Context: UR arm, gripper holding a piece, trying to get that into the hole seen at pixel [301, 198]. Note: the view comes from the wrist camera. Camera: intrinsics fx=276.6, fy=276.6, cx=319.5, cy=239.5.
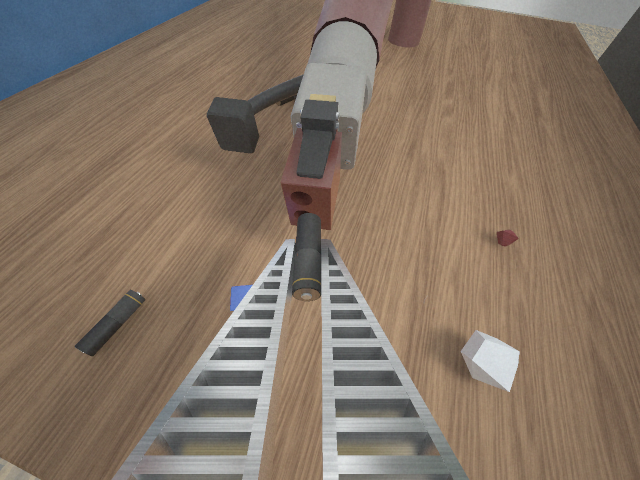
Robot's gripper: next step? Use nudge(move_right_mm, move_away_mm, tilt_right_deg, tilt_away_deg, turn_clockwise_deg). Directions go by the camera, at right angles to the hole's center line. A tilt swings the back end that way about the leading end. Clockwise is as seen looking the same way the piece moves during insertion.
nudge(-8.1, 7.2, -7, 14, 0)
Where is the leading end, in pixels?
[309, 220]
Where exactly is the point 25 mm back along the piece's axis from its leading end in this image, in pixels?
[308, 254]
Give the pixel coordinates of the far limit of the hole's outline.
[300, 204]
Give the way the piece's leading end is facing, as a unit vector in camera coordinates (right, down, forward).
[0.00, -0.77, 0.64]
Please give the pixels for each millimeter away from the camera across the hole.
0.9
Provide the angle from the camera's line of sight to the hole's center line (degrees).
55
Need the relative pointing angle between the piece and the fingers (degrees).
18
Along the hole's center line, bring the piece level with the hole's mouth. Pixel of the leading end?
[315, 195]
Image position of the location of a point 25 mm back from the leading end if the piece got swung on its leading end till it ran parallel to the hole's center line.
[300, 258]
